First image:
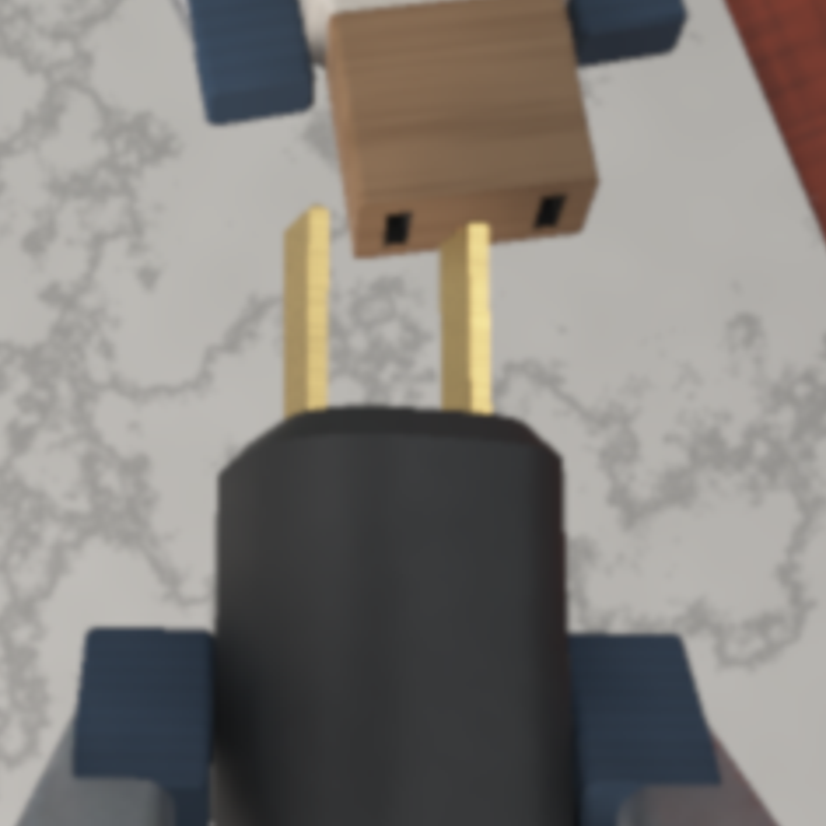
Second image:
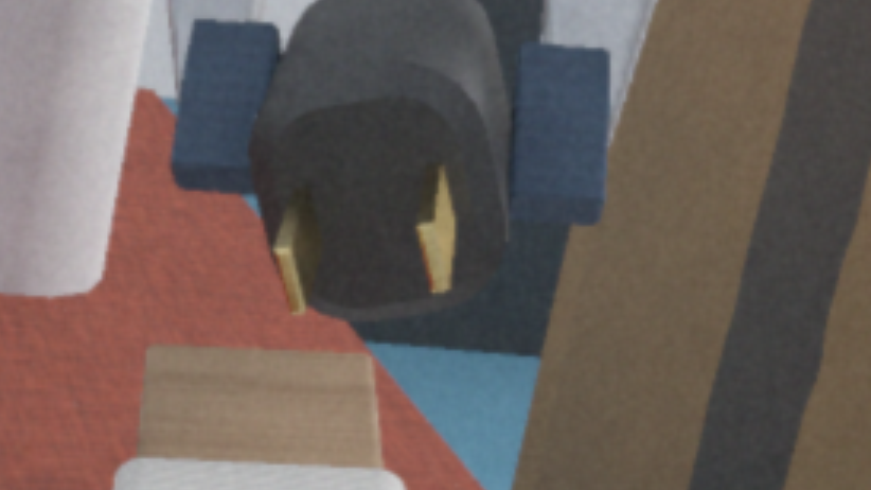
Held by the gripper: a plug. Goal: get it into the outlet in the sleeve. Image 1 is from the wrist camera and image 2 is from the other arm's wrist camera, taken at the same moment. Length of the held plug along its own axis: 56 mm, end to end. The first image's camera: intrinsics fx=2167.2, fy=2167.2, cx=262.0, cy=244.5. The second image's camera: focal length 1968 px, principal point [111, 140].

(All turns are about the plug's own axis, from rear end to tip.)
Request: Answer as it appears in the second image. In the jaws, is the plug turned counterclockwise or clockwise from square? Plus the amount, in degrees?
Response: 16° counterclockwise
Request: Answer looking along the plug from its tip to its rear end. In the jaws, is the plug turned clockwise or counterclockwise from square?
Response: Counterclockwise
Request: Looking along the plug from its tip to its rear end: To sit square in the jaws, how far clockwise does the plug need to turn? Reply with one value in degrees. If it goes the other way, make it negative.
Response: 16
